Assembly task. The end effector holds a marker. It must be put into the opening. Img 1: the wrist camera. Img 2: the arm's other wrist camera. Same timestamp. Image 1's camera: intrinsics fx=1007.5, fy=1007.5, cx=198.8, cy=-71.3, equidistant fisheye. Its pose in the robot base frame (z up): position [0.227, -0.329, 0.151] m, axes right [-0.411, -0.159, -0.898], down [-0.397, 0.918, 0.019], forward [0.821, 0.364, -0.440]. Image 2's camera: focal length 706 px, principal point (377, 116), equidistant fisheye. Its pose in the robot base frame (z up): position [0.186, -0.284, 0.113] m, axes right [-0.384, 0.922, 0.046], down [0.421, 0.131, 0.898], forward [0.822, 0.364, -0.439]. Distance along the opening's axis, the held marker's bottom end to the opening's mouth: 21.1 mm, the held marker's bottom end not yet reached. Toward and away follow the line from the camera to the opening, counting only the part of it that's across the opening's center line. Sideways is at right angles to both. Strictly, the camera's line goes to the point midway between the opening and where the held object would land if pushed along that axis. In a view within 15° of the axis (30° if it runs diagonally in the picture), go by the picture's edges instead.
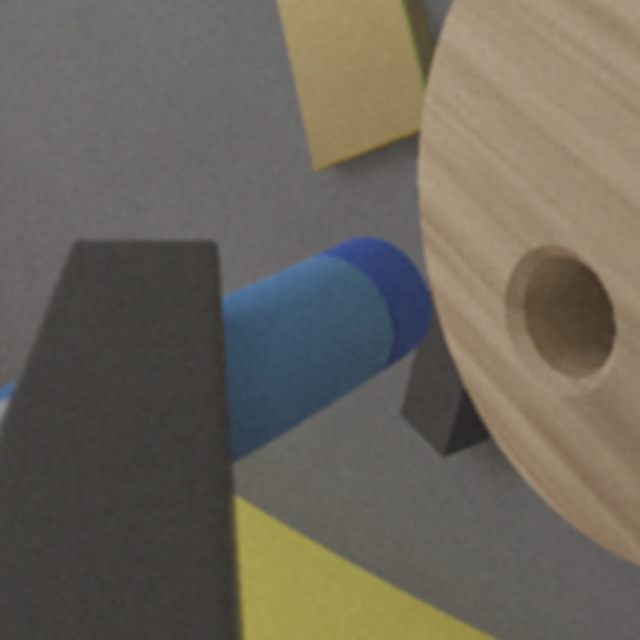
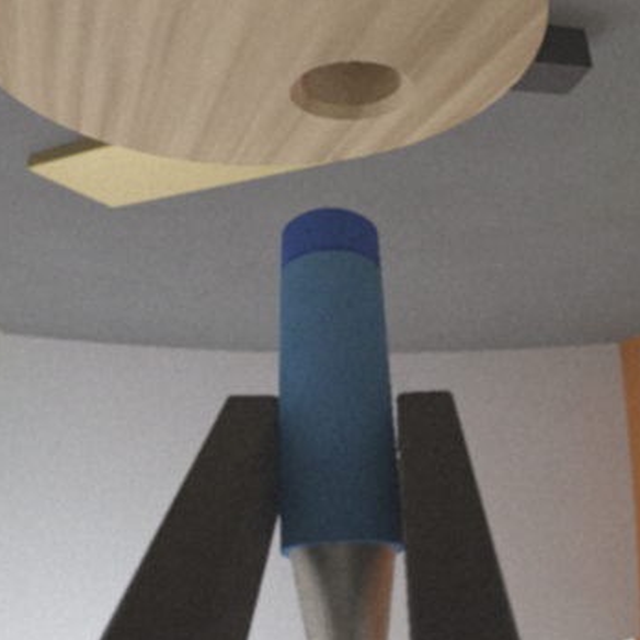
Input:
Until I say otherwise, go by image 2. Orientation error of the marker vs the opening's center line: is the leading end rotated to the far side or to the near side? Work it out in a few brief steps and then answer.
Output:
If it were straight, the marker would be seen about 73° from end-on
It's seen about 53° from end-on
Its rear end leans 73 - 53 = 20° to the near side, so its leading end points to the far side
=> far side
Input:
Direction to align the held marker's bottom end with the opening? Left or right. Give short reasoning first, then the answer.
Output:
Leading end at (329, 234), opening at (351, 92)
Gap along the axis ≈ 21.1 mm
Pushed straight in, it lands at (327, 124)
Its miss has a component of 25.0 px left
Scale that way ≈ 5.6 px/mm
Offset = 25.0 / 5.6 = 4.5 mm
=> right
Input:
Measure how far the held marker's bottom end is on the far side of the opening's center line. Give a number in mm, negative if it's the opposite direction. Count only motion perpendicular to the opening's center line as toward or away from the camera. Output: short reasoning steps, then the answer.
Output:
Image 2: leading end at (329, 234), opening at (351, 92)
Image 1: leading end at (379, 296), opening at (558, 321)
Let g be the gap along the axis, d the offset away from image 2's camera, and s the offset to the right in image 2
s ≈ -4.5 mm
In image 2 it looks 24.4 mm out along the axis: 0.88 g + 0.47 d + 0.01 s = 24.4
In image 1 it looks -10.7 mm across the axis (down is positive): -0.57 d + 0.82 s = -10.7
Solving: g = 21.2 mm, d = 12.3 mm
=> 12.3
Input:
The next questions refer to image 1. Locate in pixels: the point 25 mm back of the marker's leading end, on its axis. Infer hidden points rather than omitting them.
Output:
(251, 366)
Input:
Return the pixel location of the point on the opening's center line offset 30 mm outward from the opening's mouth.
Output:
(376, 382)
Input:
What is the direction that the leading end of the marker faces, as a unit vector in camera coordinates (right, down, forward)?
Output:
[0.69, -0.05, 0.72]
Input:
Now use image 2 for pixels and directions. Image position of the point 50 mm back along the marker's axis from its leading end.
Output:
(341, 519)
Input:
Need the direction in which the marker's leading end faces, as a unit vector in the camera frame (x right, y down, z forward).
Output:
[-0.07, -0.69, 0.72]
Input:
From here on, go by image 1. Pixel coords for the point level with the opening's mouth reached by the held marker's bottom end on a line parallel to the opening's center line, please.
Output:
(499, 263)
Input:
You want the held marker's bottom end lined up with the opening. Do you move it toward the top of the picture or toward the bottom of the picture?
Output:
down
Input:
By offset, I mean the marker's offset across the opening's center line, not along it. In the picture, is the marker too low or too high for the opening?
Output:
It's too high in the picture.
